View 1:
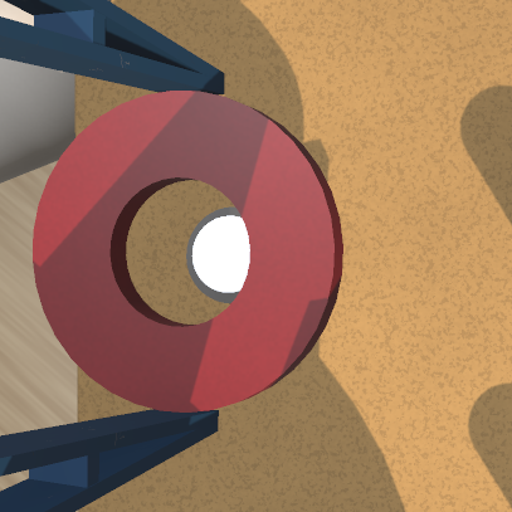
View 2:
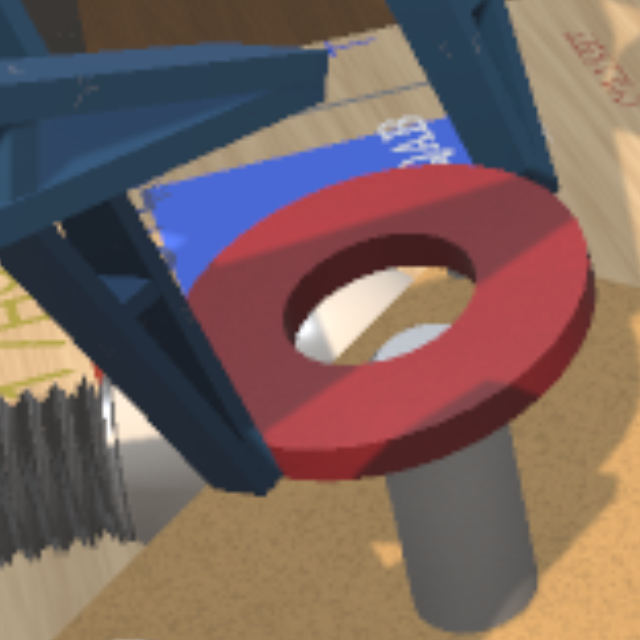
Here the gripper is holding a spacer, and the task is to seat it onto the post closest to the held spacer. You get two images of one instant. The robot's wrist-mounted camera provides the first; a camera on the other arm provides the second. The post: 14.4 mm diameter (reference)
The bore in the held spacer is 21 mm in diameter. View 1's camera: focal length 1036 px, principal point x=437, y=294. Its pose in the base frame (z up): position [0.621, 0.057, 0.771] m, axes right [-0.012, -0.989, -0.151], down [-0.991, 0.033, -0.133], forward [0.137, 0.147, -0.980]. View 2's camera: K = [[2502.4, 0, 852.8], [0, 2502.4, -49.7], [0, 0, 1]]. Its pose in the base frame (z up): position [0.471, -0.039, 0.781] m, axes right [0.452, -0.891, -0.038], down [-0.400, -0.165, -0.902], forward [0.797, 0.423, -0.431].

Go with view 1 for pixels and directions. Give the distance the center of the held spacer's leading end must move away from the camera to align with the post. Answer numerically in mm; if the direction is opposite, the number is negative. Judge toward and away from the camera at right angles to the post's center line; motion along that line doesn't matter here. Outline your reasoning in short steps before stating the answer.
View 1: leading end at x=193, y=252, post at x=228, y=254
View 2: leading end at x=390, y=330, post at x=427, y=356
Let g be the gap along the axis, d the offset away from view 1's camera, and s the offset downward in view 1
s ≈ 0.9 mm
In view 1 it looks 5.0 mm out along the axis: 0.35 g + 0.94 d - 0.01 s = 5.0
In view 2 it looks 3.7 mm out along the axis: 0.79 g + 0.51 d - 0.33 s = 3.7
Solving: g = 2.1 mm, d = 4.5 mm
=> -4.5
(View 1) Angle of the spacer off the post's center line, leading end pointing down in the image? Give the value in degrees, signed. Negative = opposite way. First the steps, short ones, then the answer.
Leading end at x=193, y=252
10 mm back along its center line: x=162, y=252
If it were straight, that would be at x=165, y=246
The difference has a component of 6.1 px down in the image
At about 7.36 px/mm, that's 6.1 / 7.36 = 0.8 mm
Its back end leans asin(0.8 / 10) = 5° that way, so its leading end points up in the image
=> -5
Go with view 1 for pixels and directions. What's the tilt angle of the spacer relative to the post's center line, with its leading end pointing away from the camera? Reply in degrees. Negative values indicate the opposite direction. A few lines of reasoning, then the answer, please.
Leading end at x=193, y=252
10 mm back along its center line: x=162, y=252
If it were straight, that would be at x=165, y=246
The difference has a component of 1.1 px away from the camera
At about 6.97 px/mm, that's 1.1 / 6.97 = 0.2 mm
Its back end leans asin(0.2 / 10) = 1° that way, so its leading end points toward the camera
=> -1
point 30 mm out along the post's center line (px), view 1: x=140, y=232
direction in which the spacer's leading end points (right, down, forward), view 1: [0.18, -0.03, 0.98]
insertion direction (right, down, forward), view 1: [0.15, 0.04, 0.99]
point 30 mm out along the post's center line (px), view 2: x=379, y=125
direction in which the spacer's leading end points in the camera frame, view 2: [0.14, 0.83, 0.54]
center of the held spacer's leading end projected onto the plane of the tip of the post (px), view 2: x=393, y=344
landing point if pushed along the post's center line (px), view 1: x=198, y=253
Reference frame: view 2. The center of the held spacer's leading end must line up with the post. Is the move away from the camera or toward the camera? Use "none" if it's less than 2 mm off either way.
toward
